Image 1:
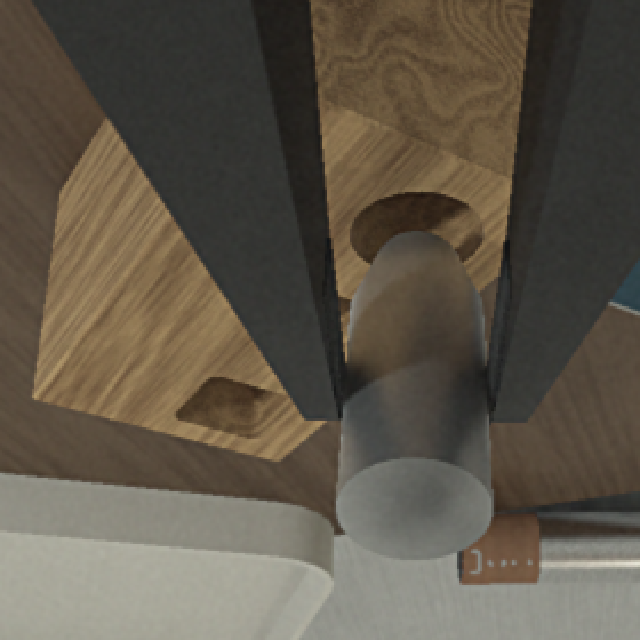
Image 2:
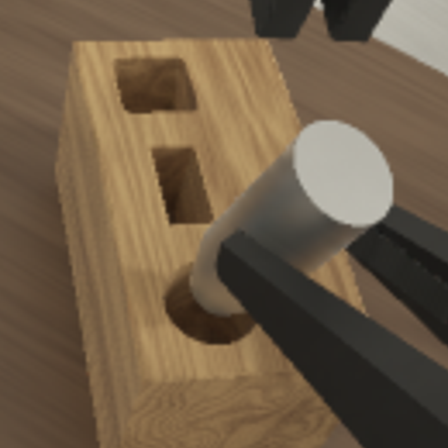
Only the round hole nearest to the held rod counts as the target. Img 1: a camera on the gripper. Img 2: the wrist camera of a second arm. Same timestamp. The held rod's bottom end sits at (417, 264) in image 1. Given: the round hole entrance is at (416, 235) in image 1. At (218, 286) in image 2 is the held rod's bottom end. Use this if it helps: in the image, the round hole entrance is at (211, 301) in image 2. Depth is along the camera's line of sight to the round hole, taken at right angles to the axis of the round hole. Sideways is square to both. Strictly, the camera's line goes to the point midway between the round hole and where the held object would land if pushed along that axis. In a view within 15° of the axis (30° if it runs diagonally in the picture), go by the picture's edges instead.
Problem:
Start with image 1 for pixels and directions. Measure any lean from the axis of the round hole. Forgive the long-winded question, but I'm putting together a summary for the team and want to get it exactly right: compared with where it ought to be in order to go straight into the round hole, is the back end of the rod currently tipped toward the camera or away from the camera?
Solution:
Toward
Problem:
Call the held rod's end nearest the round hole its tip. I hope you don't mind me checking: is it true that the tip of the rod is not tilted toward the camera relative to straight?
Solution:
Yes
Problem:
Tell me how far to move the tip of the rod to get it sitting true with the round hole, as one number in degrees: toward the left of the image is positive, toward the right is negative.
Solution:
2°
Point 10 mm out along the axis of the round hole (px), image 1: (419, 293)
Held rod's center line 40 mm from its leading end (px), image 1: (414, 476)
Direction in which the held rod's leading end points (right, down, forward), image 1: [0.01, -0.72, 0.70]
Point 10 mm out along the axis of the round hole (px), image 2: (223, 271)
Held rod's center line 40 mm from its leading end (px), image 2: (327, 188)
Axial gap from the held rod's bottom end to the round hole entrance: 5.2 mm
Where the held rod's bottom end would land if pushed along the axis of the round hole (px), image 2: (211, 301)
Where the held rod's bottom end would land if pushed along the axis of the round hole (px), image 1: (416, 235)
